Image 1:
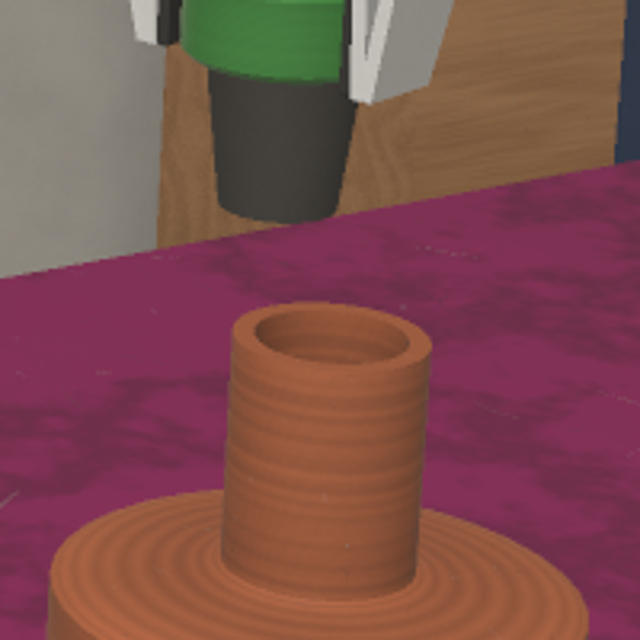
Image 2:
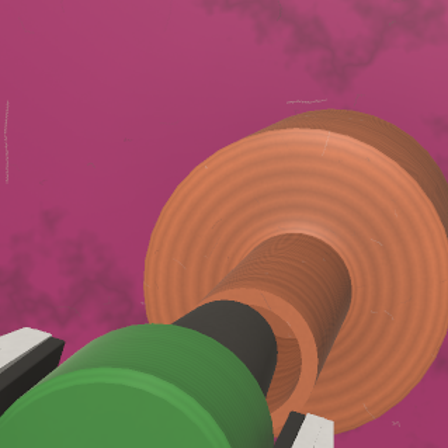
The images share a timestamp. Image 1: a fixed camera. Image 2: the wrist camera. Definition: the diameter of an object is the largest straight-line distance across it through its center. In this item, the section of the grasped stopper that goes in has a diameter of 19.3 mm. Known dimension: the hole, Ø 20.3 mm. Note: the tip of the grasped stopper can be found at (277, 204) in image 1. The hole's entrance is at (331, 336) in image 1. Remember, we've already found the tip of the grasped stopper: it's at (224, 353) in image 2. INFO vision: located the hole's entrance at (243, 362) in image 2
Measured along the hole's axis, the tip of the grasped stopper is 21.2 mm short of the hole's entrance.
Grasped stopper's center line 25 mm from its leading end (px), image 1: (287, 20)
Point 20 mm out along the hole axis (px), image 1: (340, 194)
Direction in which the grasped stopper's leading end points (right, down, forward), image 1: [0.00, 0.97, 0.25]
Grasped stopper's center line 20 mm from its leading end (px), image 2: (159, 436)
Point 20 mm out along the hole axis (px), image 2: (196, 429)
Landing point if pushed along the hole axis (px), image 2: (269, 295)
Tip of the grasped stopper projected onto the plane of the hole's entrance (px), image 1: (268, 357)
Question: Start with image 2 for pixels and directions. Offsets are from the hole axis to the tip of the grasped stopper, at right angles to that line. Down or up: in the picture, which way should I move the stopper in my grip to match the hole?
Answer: down
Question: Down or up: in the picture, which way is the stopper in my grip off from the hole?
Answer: up
